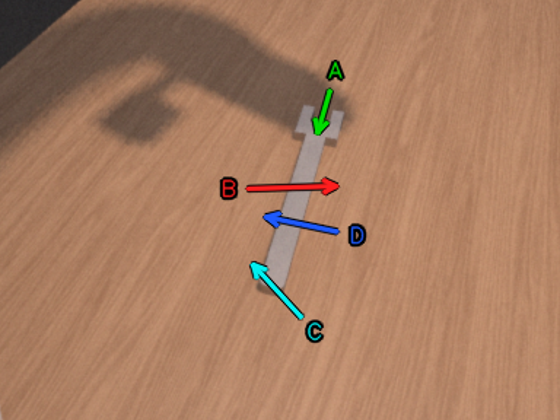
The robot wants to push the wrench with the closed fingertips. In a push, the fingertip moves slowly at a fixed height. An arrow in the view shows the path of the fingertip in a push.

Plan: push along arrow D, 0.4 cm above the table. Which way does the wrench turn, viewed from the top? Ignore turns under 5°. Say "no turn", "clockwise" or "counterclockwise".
clockwise
